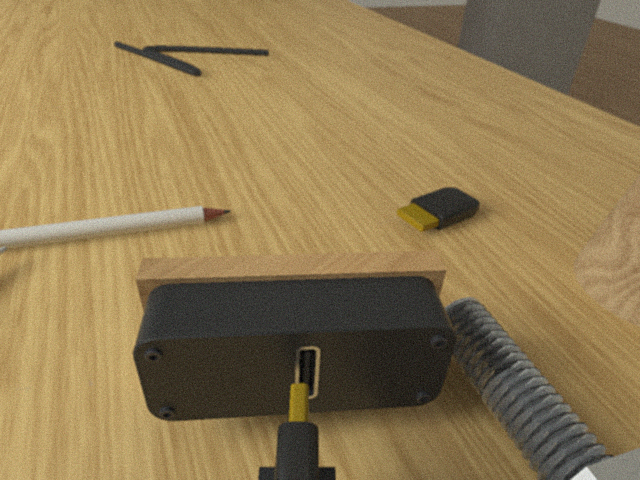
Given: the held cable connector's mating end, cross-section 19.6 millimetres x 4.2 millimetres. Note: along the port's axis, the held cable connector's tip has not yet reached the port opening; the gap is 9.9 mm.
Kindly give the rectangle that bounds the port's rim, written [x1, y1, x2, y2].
[298, 349, 316, 396]
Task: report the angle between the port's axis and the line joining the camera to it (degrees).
52
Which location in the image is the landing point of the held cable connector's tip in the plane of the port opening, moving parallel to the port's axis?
(297, 375)
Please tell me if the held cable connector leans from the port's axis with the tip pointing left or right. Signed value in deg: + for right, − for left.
5
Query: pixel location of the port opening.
(307, 373)
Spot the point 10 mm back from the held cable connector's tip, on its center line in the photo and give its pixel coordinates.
(299, 444)
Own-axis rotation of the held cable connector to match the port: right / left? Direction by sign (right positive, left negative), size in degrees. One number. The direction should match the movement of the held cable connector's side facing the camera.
2
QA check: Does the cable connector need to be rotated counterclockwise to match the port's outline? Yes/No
No
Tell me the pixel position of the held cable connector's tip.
(300, 407)
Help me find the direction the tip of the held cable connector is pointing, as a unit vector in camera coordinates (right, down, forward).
[-0.01, -0.58, 0.81]
